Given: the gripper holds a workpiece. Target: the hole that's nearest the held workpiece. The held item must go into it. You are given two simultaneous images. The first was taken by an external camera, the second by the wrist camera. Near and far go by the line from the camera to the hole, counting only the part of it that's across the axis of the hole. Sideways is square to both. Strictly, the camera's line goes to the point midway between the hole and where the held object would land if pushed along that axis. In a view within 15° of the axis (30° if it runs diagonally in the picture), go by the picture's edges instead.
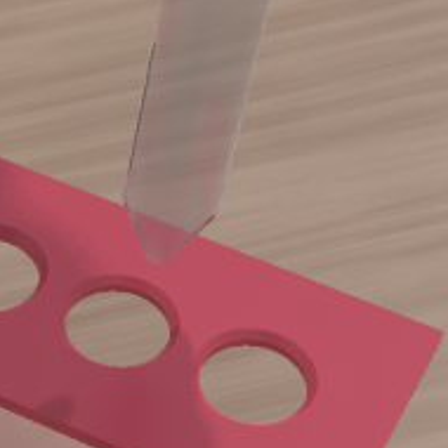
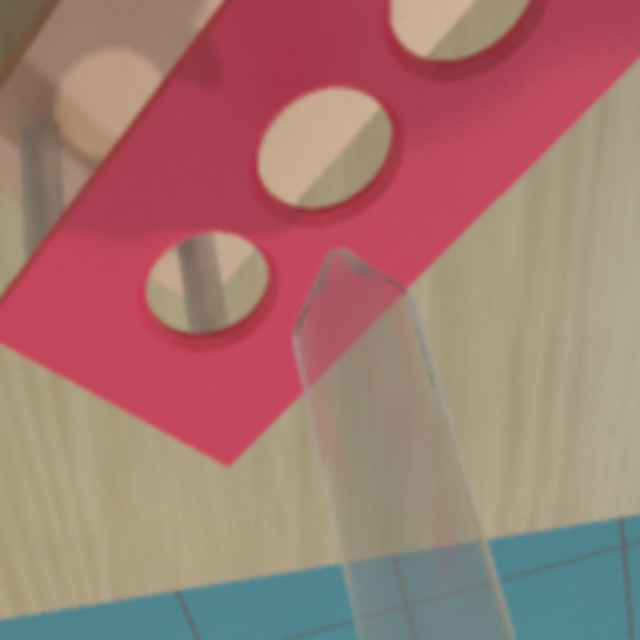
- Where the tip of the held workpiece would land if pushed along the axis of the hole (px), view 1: (146, 318)
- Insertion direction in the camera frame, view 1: [0.05, 0.59, 0.81]
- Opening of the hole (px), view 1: (118, 320)
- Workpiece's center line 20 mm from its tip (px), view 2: (373, 399)
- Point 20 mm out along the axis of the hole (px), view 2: (358, 280)
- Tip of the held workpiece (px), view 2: (337, 260)
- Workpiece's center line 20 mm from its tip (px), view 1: (184, 136)
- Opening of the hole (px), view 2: (326, 159)
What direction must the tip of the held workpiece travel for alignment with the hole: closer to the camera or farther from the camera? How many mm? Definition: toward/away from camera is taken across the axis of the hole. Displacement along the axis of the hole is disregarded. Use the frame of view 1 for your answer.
1.0 mm closer
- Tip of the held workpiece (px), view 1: (158, 256)
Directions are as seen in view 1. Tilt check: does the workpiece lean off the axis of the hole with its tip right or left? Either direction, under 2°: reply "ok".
ok
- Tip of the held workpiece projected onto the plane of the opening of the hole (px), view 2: (320, 191)
